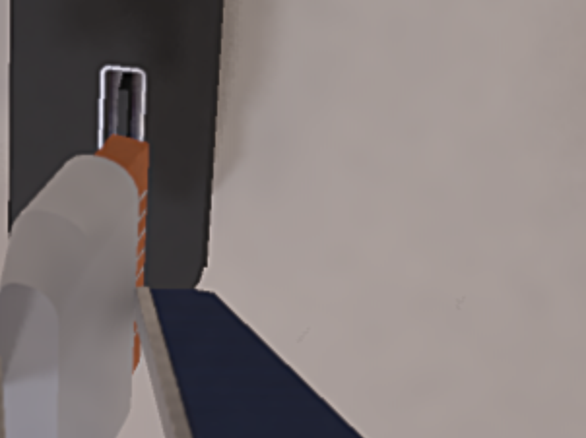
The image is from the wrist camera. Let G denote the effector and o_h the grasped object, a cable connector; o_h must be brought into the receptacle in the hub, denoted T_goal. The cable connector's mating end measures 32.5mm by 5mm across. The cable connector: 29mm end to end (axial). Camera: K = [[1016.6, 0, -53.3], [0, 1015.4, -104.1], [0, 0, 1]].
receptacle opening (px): (119, 170)
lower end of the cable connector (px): (126, 250)
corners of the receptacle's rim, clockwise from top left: (104, 68), (142, 72), (134, 268), (98, 263)
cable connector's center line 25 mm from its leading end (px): (43, 370)
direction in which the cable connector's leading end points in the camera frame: [0.51, -0.24, 0.83]
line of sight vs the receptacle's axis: 29°
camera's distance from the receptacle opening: 16.3 cm
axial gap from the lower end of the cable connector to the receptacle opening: 24 mm
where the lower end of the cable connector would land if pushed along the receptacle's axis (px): (141, 160)
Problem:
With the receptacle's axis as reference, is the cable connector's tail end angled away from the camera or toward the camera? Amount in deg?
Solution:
away, 3°
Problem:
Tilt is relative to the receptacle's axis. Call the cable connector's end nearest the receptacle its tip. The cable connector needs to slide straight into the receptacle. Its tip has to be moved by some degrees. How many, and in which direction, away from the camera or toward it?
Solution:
3 degrees, away from the camera.
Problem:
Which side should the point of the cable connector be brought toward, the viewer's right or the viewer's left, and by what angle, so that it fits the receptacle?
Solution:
The viewer's left, 15°
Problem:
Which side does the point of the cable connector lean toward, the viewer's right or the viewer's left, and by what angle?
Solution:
The viewer's right, 15°
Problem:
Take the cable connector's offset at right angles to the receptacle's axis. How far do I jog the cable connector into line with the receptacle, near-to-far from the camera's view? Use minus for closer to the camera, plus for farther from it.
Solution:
+3 mm
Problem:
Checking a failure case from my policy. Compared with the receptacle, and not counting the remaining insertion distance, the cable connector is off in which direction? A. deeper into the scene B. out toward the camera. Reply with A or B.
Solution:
B
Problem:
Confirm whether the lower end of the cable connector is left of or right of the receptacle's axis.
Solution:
right
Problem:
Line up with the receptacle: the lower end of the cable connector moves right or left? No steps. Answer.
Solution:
left
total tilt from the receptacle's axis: 15°
